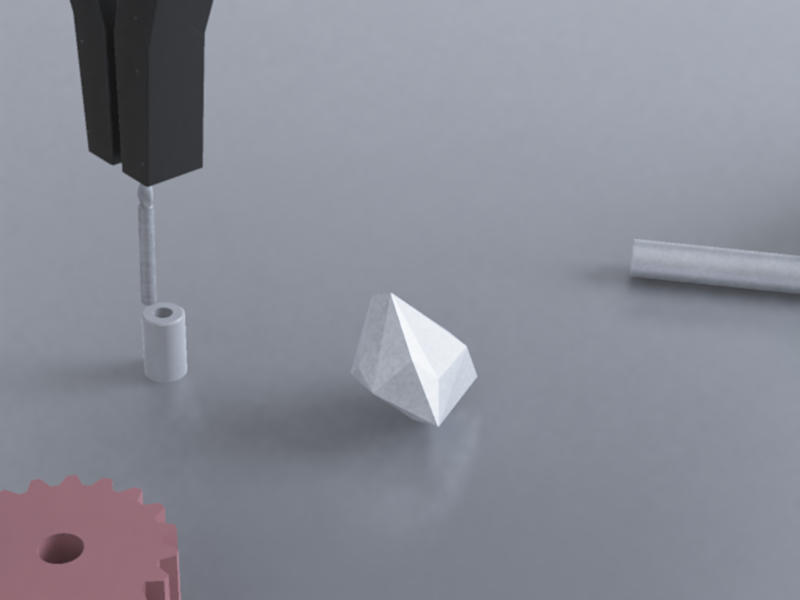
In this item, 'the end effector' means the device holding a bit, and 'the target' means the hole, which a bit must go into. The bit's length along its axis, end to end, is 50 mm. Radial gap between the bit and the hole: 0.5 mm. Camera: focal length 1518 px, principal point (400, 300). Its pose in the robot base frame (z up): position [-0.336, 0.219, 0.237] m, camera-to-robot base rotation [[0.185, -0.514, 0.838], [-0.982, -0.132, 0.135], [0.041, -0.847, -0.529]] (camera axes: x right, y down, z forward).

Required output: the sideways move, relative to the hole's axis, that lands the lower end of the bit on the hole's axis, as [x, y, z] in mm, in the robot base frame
[0.7, -2.8, 0.0]

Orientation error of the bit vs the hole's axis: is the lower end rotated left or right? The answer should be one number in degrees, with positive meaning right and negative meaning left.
-1

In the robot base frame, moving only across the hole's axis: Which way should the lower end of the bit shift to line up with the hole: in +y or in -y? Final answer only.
-y

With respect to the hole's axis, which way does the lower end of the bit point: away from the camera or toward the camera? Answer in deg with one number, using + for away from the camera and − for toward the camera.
-5

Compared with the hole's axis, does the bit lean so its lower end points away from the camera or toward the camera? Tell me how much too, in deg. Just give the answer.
toward, 5 deg

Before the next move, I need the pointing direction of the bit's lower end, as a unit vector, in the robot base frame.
[-0.09, -0.01, -1.00]

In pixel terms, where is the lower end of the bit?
(148, 302)

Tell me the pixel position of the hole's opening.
(162, 312)

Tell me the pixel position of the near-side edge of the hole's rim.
(163, 317)

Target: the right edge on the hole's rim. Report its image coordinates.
(172, 312)

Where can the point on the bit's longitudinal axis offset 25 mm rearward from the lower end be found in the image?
(145, 194)

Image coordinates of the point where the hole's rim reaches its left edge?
(153, 313)

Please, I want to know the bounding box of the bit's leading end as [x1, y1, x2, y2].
[141, 299, 156, 306]

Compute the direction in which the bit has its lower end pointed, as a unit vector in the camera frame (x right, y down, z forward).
[-0.05, 0.89, 0.45]

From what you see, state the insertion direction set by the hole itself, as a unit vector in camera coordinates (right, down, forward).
[-0.04, 0.85, 0.53]

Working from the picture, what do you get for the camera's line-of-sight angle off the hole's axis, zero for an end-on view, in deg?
58 deg

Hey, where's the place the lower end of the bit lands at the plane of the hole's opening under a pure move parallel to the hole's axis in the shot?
(149, 312)
